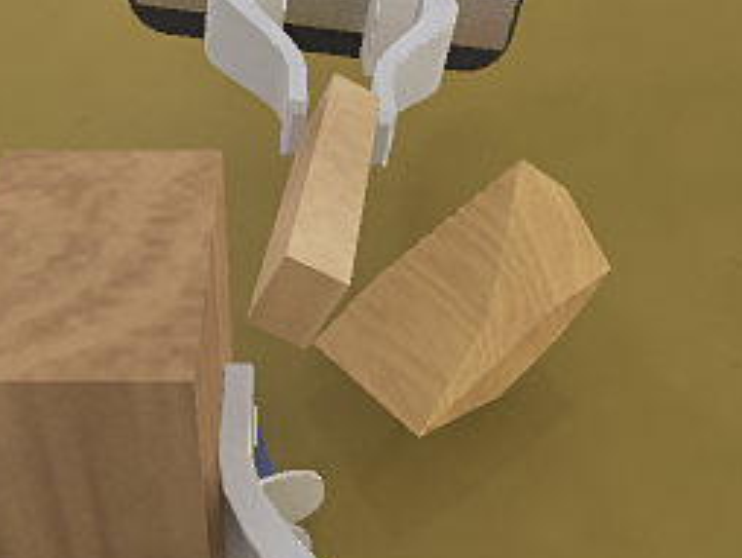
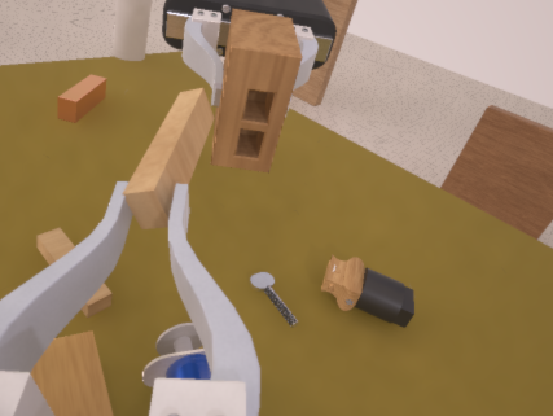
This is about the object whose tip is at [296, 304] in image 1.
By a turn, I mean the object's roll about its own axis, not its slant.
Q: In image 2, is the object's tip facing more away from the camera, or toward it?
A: Away
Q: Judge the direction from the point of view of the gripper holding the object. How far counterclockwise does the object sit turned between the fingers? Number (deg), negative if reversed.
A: 18.3
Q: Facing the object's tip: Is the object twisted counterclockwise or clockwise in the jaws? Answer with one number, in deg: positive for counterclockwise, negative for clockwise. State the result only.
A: -18.3
